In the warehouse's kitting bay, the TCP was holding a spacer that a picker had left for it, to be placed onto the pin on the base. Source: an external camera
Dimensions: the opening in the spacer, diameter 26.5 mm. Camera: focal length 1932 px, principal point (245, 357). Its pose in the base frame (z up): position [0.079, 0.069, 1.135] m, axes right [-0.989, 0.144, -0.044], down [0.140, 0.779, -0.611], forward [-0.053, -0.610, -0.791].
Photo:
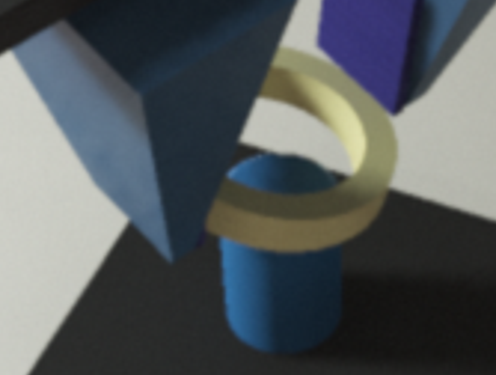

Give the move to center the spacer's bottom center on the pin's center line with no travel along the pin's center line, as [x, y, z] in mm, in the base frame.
[-1.7, 1.2, 0.0]
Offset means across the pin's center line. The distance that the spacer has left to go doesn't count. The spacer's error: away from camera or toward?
Away from the camera.
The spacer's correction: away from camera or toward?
Toward the camera.
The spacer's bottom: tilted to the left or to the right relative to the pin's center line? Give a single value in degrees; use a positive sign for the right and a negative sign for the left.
-14
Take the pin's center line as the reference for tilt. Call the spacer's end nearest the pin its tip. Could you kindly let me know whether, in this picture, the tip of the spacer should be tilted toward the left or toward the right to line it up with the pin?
The tip should be tilted toward the right.
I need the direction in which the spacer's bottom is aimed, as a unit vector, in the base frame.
[0.25, 0.01, -0.97]
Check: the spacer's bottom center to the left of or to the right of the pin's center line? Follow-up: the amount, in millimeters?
Left, 1.8 mm
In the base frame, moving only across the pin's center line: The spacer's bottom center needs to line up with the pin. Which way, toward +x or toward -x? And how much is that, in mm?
-x, 1.7 mm
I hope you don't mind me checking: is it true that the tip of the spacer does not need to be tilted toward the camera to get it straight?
Yes
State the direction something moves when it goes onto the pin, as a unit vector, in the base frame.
[0.00, 0.00, -1.00]
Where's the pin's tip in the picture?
(279, 191)
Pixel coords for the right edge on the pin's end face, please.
(332, 189)
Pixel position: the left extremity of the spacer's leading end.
(142, 144)
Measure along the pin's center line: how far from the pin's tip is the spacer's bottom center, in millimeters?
5.8 mm
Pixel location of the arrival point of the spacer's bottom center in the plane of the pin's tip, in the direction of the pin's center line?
(266, 187)
